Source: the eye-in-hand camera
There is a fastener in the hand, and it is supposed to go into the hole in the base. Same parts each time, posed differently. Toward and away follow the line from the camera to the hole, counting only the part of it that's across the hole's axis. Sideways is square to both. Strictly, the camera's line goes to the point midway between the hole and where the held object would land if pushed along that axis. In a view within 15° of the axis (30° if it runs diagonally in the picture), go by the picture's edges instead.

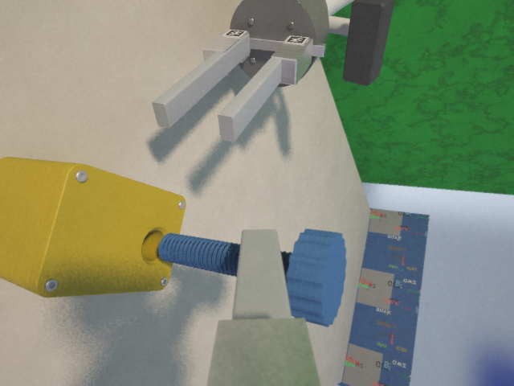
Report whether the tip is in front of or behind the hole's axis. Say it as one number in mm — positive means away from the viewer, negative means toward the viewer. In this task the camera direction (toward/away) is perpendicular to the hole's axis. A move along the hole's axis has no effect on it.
1.6

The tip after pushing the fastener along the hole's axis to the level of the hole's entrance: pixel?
(159, 244)

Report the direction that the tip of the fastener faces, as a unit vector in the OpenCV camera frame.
[-0.88, -0.06, 0.47]

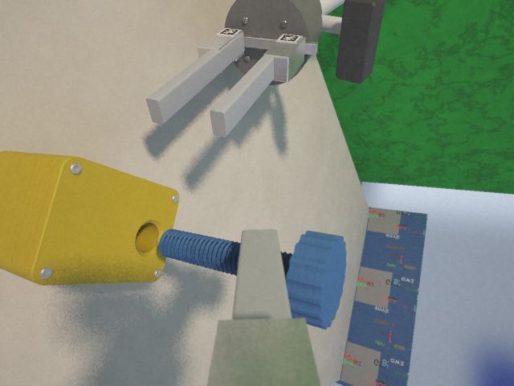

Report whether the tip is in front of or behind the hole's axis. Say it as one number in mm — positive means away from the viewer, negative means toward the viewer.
0.0

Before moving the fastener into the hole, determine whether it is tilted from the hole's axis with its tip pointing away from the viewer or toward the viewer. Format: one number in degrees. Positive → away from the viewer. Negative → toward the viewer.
0

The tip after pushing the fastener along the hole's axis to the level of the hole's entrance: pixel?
(150, 238)

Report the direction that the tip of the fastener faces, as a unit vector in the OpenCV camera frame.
[-0.87, -0.10, 0.47]

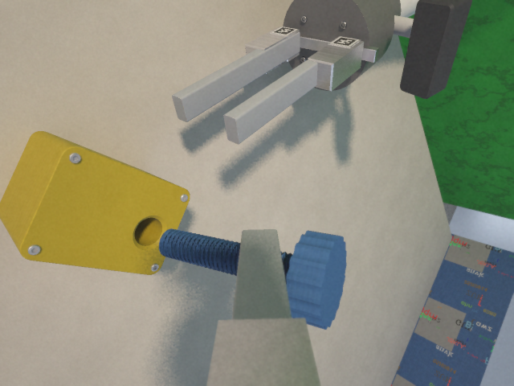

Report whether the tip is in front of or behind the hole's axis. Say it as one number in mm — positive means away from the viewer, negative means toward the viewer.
1.4

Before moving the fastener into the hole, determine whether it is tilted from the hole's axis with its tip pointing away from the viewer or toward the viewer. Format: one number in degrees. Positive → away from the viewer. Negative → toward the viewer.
-8

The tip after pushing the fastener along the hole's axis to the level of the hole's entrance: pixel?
(153, 232)

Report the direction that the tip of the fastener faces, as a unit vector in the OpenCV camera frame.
[-0.87, -0.10, 0.47]

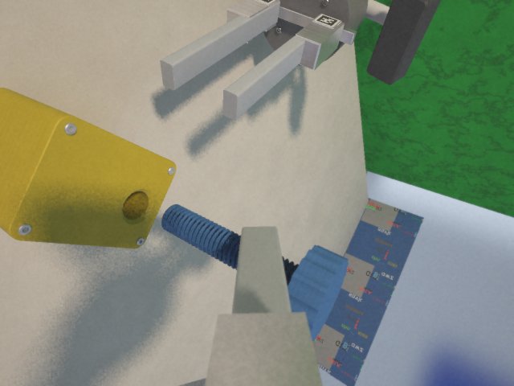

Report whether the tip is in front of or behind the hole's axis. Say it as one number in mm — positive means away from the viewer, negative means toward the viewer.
3.5

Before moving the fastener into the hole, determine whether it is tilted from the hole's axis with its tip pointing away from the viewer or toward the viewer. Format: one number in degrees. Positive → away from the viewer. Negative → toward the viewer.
-1

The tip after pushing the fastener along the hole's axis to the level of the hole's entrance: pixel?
(145, 203)

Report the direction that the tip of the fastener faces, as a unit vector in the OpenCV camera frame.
[-0.83, -0.35, 0.43]

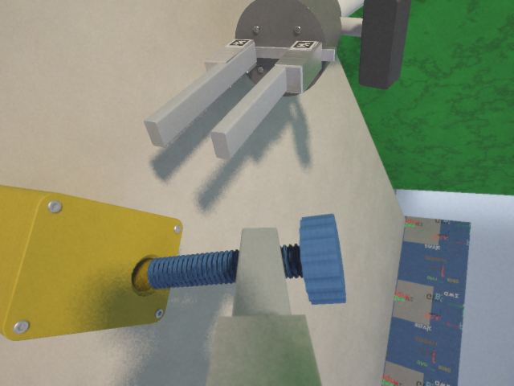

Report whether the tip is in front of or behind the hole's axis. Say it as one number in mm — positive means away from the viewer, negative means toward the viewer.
1.4

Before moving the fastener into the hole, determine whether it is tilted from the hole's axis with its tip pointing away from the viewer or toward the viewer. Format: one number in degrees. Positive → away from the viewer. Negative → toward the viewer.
-12

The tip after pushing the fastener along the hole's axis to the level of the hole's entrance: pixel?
(152, 272)

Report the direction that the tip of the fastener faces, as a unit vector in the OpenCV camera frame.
[-0.95, 0.14, 0.27]

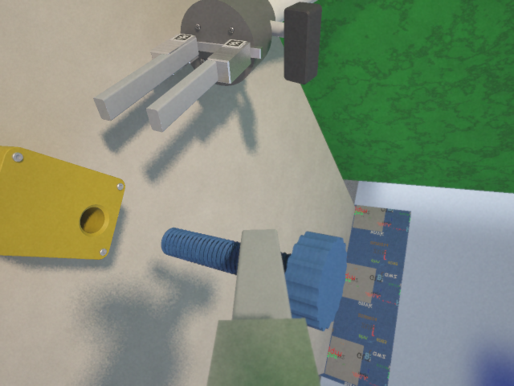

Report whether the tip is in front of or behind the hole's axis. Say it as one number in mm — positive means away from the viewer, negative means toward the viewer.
0.9

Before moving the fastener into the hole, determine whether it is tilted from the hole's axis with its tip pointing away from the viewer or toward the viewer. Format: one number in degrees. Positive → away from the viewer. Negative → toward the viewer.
2

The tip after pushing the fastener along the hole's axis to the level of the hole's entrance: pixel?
(95, 223)

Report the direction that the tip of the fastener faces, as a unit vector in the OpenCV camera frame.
[-0.86, -0.11, 0.50]

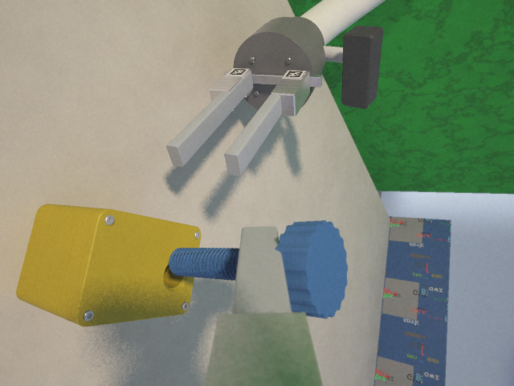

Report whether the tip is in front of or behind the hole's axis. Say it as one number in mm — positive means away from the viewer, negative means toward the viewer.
-13.1

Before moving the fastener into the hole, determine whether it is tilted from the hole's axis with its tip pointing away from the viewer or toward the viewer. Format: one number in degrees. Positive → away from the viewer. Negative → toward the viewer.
7

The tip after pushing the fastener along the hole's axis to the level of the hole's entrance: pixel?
(164, 258)

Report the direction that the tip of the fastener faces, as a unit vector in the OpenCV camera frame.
[-0.79, 0.10, 0.60]

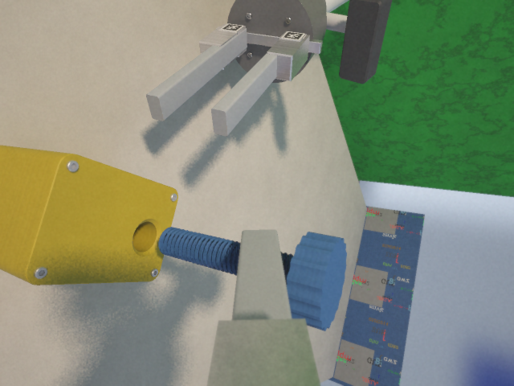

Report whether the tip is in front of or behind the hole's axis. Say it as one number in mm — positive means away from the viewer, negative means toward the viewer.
2.2

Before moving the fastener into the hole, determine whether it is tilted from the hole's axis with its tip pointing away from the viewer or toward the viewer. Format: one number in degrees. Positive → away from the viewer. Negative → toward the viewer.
0

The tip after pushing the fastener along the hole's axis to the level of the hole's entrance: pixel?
(151, 236)

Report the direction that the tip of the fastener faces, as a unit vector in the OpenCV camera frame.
[-0.88, -0.12, 0.47]
